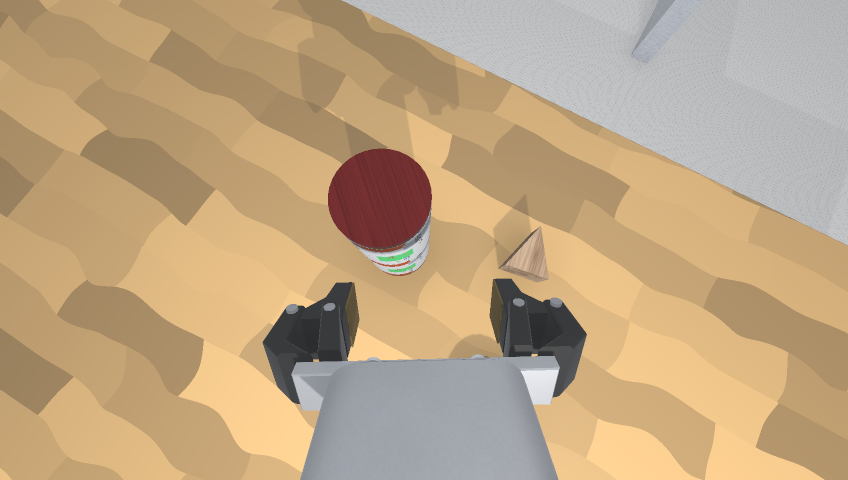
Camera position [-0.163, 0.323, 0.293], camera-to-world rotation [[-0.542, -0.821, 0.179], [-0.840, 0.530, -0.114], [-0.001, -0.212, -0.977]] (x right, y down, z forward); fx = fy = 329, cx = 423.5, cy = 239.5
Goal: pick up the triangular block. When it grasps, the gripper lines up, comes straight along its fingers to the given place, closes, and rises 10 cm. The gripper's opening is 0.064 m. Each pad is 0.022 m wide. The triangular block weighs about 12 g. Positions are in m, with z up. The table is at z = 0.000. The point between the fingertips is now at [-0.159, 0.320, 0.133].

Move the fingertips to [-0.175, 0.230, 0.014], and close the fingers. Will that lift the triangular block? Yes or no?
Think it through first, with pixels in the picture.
Open fingertips: [485, 263] and [560, 261]
Their height above the table: 0.014 m
Way in: clear.
The fingers overlap it by 0.021 m from their tips.
Width at the pads: 0.033 m
Once gripped, the pads press on it head-on.
Weight: about 12 g
Center of mass: [526, 258]
The pads can hold that.
Answer: Yes

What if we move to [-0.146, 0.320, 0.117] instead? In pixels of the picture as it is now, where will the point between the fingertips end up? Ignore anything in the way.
[411, 280]

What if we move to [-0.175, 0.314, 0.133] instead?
[454, 322]
